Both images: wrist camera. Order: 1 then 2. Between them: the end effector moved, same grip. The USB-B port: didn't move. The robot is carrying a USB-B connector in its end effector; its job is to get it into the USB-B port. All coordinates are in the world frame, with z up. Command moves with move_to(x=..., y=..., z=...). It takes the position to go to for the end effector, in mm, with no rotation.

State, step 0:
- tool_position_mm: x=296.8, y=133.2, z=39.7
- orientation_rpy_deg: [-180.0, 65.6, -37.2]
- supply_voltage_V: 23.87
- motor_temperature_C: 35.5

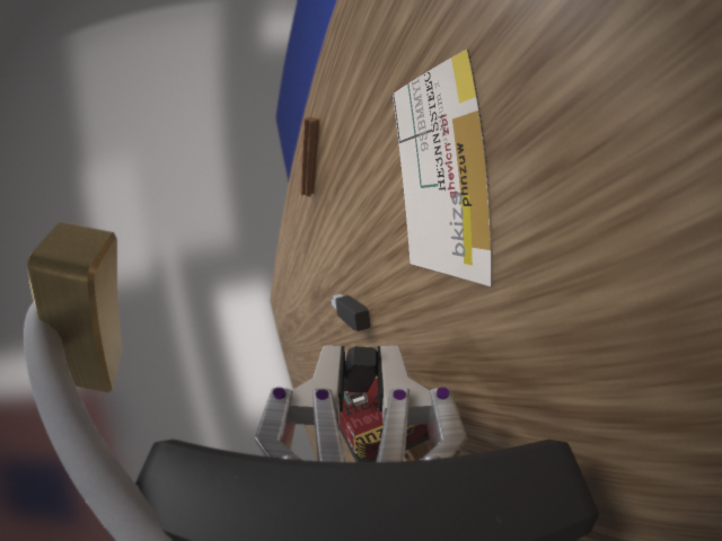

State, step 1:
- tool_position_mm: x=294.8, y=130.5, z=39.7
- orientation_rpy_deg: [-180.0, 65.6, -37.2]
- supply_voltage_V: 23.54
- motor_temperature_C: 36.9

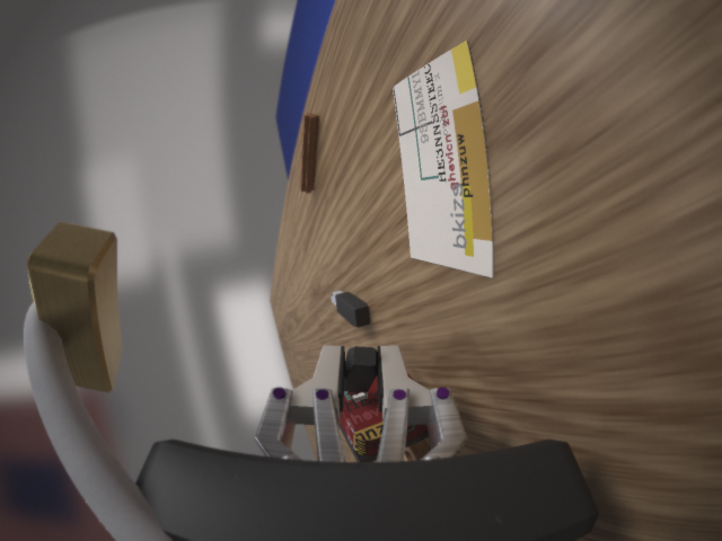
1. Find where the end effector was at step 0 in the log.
x=296.8, y=133.2, z=39.7
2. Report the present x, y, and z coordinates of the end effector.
x=294.8, y=130.5, z=39.7
